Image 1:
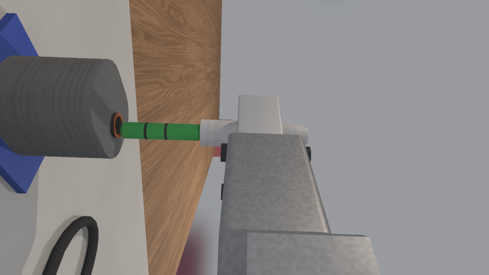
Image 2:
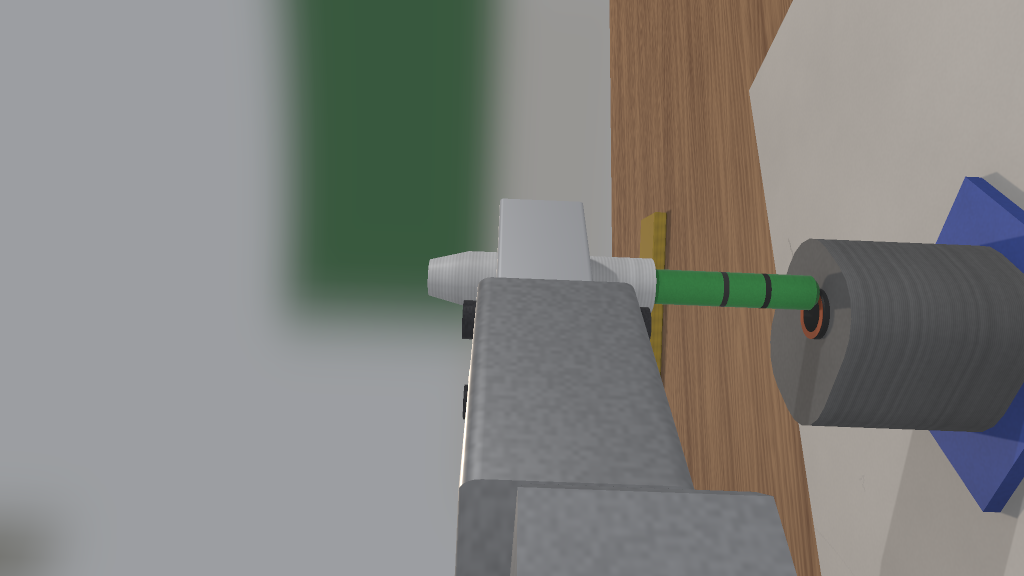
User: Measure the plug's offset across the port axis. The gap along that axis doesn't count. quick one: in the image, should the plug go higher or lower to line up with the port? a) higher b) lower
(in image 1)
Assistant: a
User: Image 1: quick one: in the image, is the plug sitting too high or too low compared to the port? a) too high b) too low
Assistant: b
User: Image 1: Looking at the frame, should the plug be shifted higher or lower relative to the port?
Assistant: Higher
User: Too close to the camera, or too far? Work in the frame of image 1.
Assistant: Too far.
